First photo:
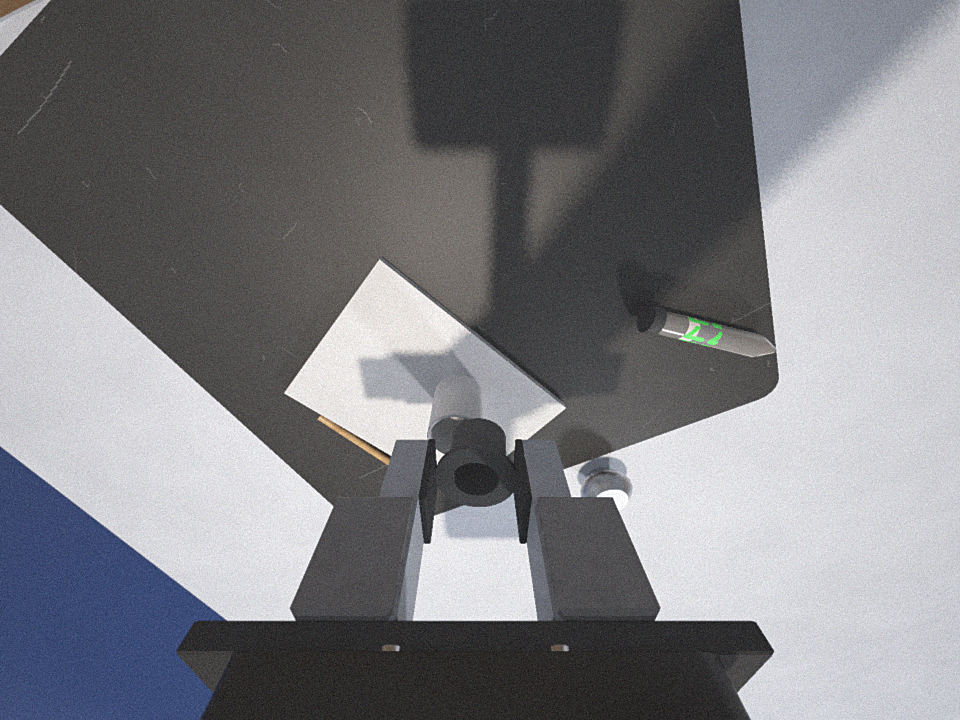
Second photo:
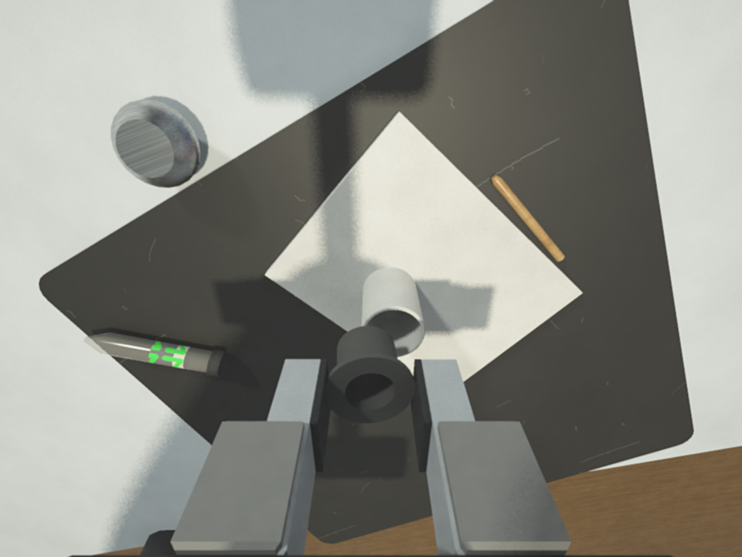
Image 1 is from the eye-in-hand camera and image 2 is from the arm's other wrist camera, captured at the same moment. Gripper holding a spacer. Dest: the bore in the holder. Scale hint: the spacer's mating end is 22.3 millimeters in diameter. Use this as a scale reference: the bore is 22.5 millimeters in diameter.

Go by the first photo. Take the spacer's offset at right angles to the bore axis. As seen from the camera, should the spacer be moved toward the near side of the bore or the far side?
far
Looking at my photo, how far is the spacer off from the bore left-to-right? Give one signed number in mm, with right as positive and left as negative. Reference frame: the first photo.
+10.4 mm
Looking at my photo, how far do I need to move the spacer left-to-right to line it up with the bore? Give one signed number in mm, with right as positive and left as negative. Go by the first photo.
-10.4 mm
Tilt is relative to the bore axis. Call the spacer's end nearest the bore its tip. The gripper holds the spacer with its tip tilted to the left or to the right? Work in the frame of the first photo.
The tip is tilted to the right.
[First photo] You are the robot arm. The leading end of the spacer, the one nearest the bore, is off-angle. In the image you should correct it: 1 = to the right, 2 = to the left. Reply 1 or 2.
2
